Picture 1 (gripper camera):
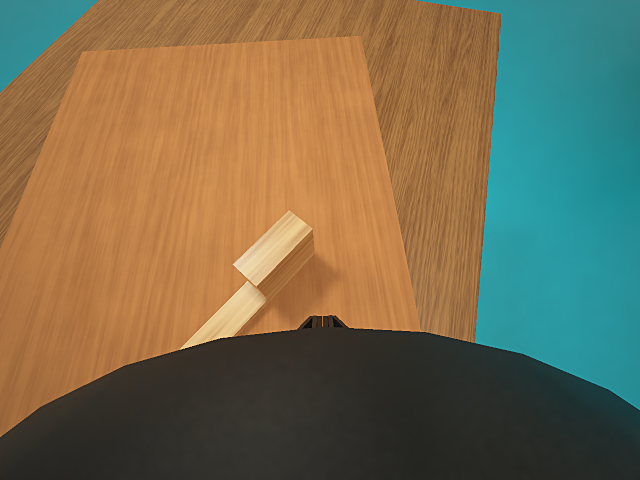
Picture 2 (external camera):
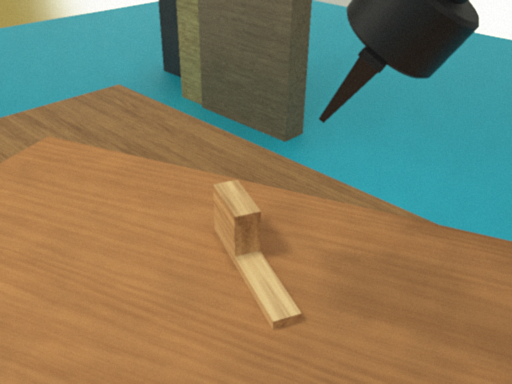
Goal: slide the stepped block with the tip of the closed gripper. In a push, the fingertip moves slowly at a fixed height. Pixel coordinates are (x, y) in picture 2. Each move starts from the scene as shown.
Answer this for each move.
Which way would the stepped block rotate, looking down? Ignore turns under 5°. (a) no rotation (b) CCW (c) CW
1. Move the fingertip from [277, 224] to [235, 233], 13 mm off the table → b
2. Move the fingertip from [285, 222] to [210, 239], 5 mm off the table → b
